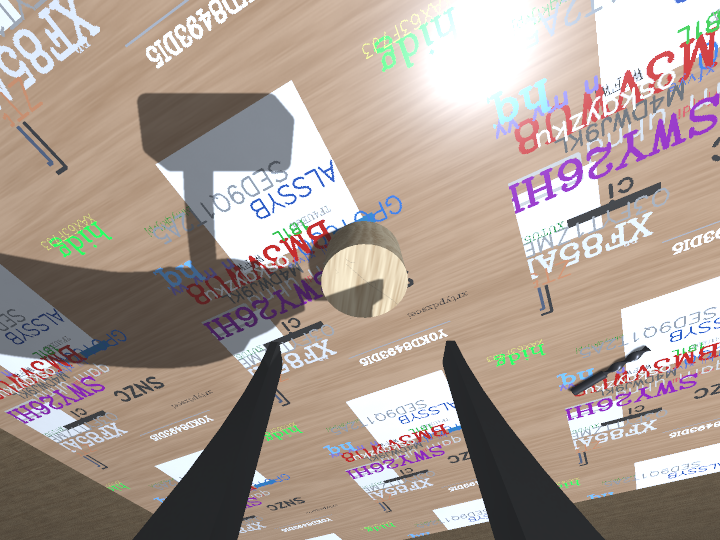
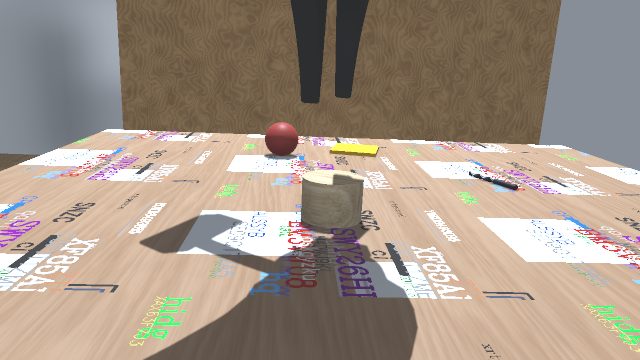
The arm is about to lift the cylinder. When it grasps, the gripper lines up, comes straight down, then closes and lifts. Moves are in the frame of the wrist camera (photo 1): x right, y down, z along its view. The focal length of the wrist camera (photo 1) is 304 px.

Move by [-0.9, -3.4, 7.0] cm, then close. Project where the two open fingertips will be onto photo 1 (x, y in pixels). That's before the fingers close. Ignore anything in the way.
[295, 264] and [397, 264]

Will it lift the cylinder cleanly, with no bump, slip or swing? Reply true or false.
false

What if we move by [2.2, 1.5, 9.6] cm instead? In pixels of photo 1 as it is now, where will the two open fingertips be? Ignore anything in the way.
[349, 336] and [437, 335]

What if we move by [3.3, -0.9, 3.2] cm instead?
[366, 315] and [493, 314]

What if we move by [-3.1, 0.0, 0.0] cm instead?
[200, 352] and [363, 351]

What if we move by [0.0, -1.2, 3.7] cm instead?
[300, 307] and [423, 307]
